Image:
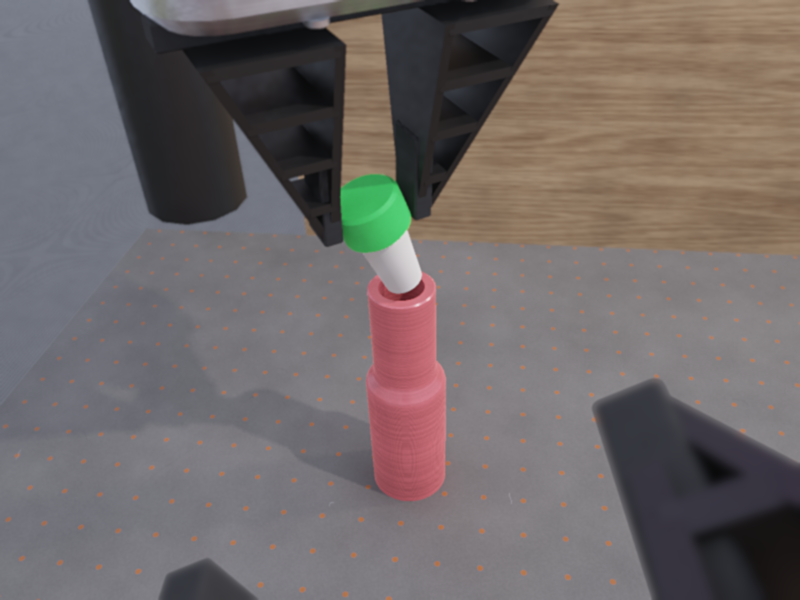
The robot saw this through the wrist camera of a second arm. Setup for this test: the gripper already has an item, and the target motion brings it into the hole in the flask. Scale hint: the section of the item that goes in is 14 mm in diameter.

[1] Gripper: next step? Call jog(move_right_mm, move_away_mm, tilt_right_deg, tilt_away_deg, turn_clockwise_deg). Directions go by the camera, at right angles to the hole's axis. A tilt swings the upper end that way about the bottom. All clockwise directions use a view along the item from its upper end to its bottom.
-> jog(-0.7, 4.7, 18, 10, 0)
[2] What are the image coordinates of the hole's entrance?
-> (401, 286)
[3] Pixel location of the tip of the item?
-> (403, 278)
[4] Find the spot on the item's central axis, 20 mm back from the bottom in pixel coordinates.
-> (379, 231)
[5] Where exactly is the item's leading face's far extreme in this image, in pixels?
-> (401, 265)
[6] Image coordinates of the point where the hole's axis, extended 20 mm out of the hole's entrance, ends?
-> (398, 231)
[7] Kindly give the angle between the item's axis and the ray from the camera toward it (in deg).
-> 47
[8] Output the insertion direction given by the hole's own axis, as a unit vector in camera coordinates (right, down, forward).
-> [0.04, 0.80, 0.60]
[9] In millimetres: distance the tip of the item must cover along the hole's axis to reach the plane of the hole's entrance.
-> 6.3 mm
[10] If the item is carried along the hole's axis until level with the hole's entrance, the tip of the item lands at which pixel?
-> (404, 295)
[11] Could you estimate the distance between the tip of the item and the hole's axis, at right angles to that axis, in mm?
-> 4.7
